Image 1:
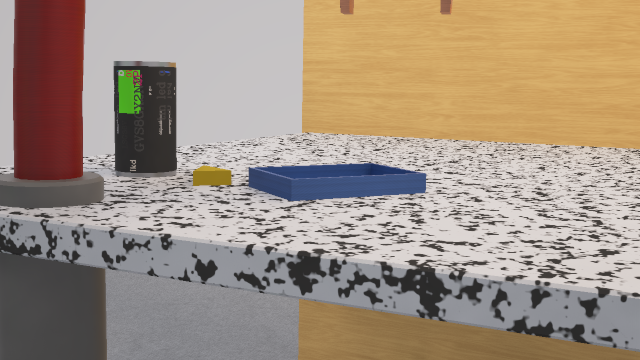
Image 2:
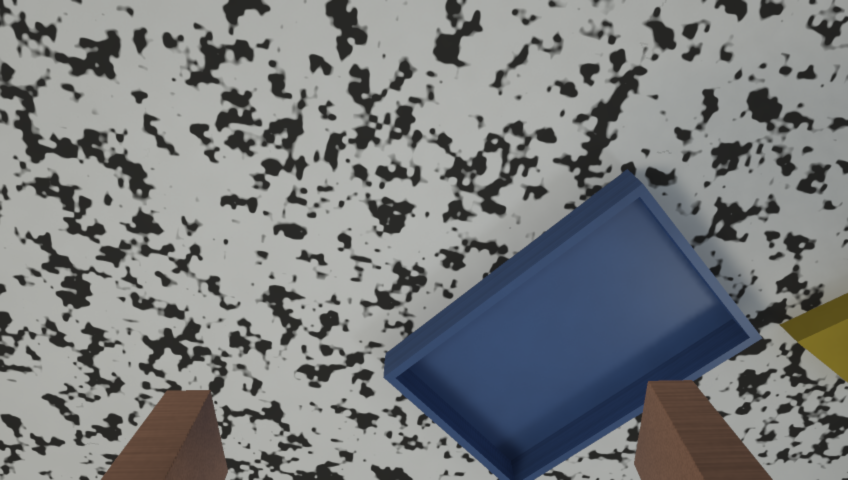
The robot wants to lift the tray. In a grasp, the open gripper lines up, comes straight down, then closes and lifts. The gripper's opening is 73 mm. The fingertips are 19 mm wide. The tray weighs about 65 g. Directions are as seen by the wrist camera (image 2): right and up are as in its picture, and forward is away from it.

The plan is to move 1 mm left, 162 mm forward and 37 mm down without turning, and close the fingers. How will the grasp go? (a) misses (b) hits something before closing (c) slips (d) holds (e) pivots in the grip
a

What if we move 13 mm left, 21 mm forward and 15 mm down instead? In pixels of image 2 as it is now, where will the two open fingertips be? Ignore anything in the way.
[190, 472] and [539, 465]

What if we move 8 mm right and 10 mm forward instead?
[279, 414] and [662, 407]
